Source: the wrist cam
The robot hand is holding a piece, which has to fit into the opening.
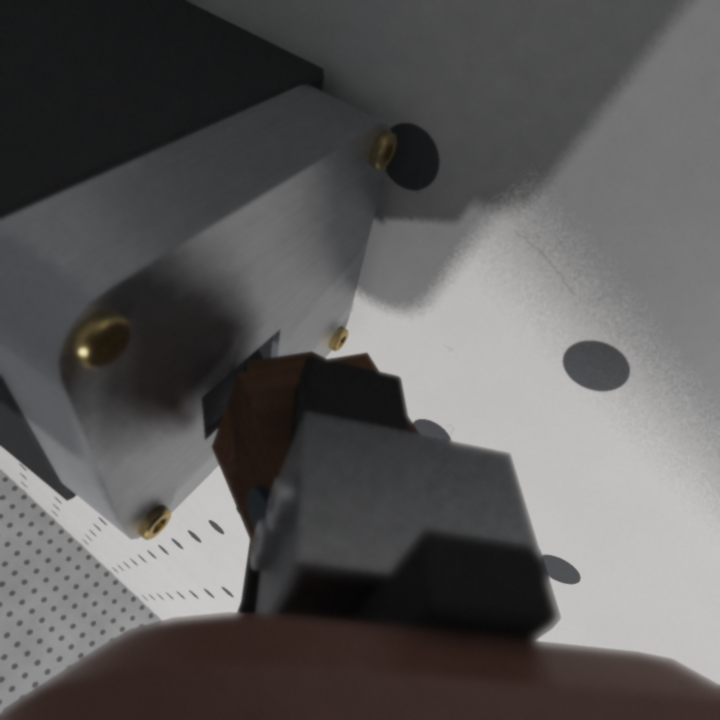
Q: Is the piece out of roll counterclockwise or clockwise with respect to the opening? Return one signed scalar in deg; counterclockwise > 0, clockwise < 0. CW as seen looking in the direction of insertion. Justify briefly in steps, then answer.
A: Across its tip, its midline runs from (241, 375) to (305, 365)
Matched to the opening, that would run from (240, 380) to (306, 360)
So it's rolled about 12° clockwise
=> -12
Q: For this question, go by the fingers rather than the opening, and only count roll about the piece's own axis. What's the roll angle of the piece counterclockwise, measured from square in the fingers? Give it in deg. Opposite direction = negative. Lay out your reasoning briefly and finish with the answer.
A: Across its tip, its midline runs from (241, 375) to (305, 365)
Square in the fingers, that would run from (241, 376) to (305, 365)
So it's rolled about 0°
=> 0
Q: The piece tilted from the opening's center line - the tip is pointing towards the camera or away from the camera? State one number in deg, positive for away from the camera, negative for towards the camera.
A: 14
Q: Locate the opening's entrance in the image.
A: (243, 384)
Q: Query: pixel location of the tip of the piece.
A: (274, 370)
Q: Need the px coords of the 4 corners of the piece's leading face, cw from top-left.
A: (247, 361), (311, 351), (298, 378), (236, 389)
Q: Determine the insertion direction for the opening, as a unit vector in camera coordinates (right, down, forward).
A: [-0.82, -0.52, 0.22]
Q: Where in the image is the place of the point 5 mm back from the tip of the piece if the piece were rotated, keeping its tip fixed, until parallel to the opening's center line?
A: (294, 383)
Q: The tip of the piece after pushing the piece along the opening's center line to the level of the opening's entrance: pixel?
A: (259, 360)
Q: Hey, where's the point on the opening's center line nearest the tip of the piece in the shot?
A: (257, 394)
